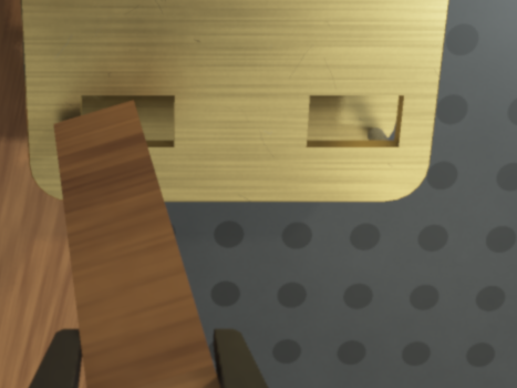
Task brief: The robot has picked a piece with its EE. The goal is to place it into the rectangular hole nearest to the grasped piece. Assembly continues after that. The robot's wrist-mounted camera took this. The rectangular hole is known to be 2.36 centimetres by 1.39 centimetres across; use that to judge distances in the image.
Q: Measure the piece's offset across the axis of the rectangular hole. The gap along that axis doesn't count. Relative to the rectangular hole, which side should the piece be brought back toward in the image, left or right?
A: Right
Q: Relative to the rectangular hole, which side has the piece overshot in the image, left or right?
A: Left
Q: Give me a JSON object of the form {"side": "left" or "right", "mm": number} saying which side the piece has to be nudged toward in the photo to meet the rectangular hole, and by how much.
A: {"side": "right", "mm": 6.8}
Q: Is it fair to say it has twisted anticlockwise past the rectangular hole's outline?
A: Yes
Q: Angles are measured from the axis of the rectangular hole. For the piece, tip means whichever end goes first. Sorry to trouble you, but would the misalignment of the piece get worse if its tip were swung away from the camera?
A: No
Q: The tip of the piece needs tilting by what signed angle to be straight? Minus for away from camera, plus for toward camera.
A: -7°
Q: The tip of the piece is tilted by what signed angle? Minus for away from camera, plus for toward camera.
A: +7°
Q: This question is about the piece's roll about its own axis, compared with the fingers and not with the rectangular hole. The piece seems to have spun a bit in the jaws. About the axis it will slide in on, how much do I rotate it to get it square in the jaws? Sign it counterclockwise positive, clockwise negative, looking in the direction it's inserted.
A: -14°
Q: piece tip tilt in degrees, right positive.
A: -9
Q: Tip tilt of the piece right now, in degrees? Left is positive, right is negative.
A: +9°
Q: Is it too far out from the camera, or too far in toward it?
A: Too far out from the camera, 2.3 mm.
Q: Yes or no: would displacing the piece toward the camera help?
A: Yes
